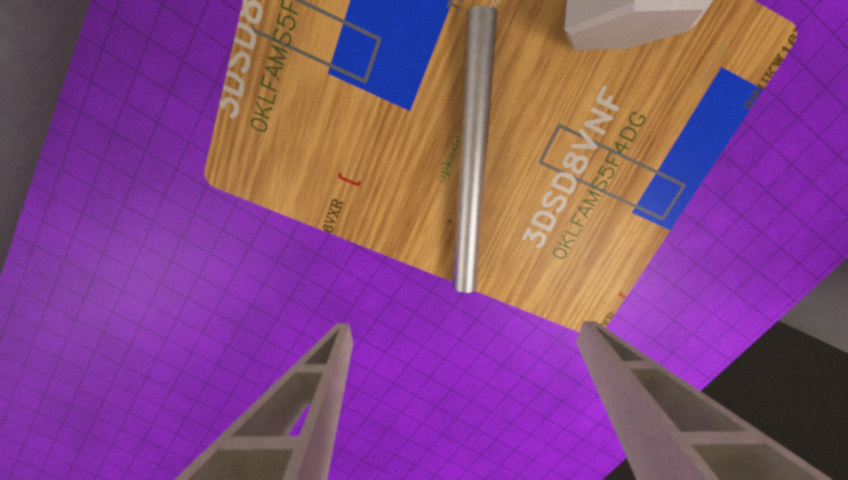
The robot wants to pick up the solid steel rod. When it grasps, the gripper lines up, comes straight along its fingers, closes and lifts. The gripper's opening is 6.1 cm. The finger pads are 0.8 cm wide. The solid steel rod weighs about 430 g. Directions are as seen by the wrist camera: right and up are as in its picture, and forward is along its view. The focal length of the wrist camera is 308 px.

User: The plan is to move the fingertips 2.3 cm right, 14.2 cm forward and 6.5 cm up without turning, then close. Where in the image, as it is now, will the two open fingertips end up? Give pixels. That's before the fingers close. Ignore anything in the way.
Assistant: (429, 185) and (512, 184)

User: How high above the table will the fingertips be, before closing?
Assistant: 0.7 cm

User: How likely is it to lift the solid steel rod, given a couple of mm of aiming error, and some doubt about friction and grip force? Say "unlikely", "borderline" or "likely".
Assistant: likely

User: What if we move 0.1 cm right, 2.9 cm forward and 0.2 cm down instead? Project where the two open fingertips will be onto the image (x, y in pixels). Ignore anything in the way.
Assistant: (373, 313) and (542, 312)
